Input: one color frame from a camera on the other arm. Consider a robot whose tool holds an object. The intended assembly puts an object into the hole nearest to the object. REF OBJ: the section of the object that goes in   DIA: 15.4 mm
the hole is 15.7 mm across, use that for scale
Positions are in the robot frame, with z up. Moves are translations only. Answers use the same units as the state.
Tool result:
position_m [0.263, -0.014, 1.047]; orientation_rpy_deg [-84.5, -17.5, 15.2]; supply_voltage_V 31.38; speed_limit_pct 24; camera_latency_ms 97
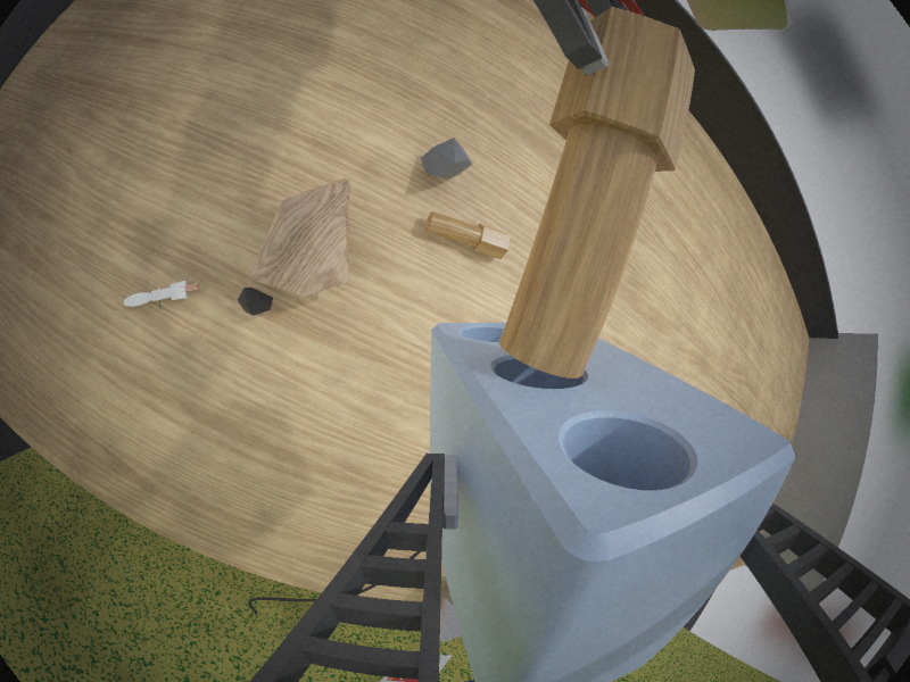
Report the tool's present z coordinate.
1.047 m
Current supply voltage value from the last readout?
31.38 V
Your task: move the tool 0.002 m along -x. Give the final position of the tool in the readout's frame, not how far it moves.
[0.261, -0.014, 1.047]
